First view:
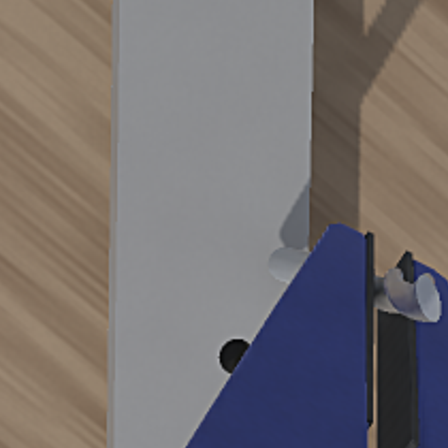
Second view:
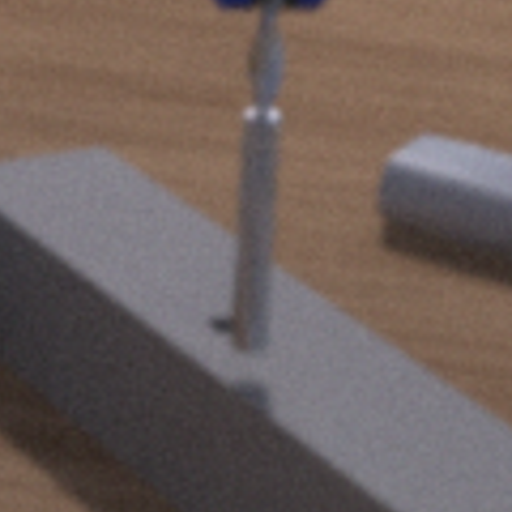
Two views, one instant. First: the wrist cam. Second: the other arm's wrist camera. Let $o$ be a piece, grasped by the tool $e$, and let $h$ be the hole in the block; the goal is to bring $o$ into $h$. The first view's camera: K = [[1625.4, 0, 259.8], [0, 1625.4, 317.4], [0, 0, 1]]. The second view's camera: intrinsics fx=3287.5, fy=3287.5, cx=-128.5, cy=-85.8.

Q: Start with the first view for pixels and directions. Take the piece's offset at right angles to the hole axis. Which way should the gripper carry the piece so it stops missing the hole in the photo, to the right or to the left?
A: It should carry it to the left.

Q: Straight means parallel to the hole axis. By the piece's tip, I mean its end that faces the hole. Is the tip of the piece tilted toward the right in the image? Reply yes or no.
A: no

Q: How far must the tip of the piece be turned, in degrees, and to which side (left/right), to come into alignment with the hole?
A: 2 degrees, right

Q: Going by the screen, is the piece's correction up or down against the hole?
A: The correction is down on the screen.
